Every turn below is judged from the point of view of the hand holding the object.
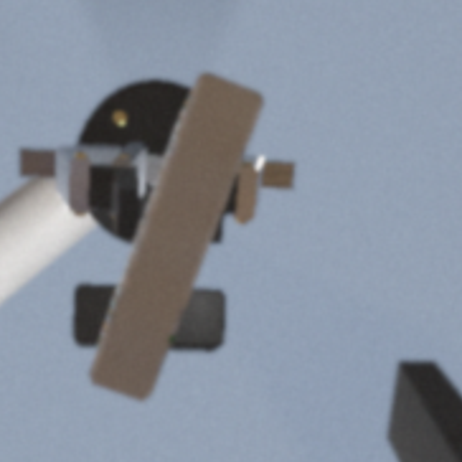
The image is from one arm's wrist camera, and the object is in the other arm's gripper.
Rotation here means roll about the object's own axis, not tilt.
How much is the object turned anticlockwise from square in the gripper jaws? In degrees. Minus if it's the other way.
+18
